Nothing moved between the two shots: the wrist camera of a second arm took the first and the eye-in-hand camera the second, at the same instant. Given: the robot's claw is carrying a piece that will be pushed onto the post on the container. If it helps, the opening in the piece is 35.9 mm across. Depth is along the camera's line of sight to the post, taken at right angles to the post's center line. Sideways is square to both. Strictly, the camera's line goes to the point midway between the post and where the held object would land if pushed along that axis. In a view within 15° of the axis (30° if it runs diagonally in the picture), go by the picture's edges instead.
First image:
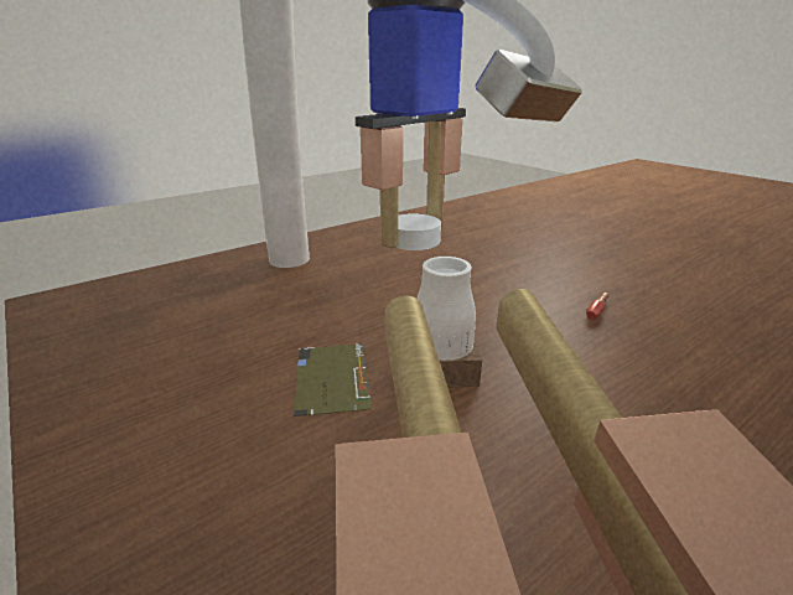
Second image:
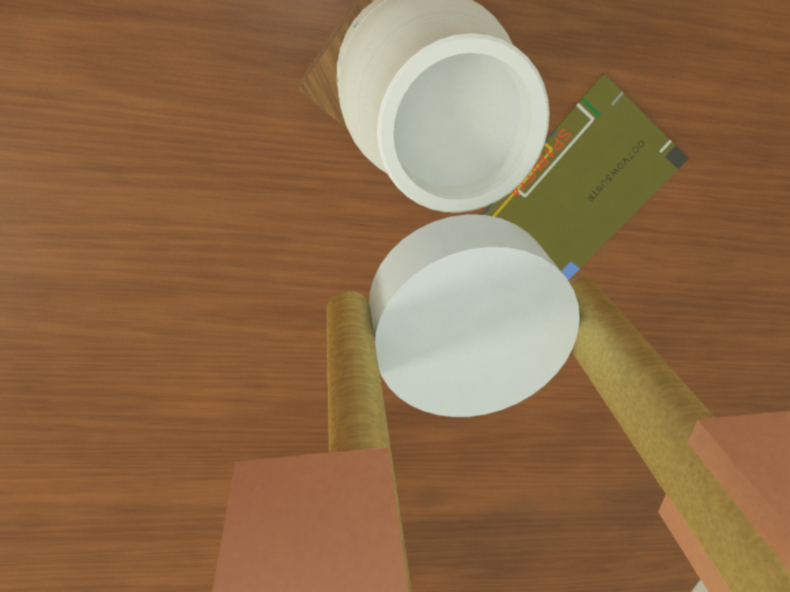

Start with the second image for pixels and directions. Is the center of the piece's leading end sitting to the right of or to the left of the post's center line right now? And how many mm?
left, 18 mm

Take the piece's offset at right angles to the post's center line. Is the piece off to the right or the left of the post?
It's off to the left.

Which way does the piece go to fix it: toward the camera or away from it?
Toward the camera, 28 mm.

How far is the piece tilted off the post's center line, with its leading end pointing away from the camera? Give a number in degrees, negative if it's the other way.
0.0

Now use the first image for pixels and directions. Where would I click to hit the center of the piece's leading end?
(413, 240)

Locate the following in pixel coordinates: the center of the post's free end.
(446, 265)

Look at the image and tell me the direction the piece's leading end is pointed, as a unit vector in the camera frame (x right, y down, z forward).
[0.00, 0.89, 0.46]

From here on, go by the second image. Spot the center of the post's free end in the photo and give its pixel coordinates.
(464, 131)

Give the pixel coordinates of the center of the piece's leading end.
(460, 300)

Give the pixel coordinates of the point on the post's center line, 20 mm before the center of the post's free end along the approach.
(493, 162)

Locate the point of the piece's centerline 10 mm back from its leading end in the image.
(472, 326)

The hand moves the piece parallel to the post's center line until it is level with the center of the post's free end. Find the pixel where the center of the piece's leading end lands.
(451, 278)

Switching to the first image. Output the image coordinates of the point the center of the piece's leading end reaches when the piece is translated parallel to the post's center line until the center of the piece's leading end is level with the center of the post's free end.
(413, 252)

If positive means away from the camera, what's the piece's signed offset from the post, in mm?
+22 mm

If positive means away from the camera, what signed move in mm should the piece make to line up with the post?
-22 mm
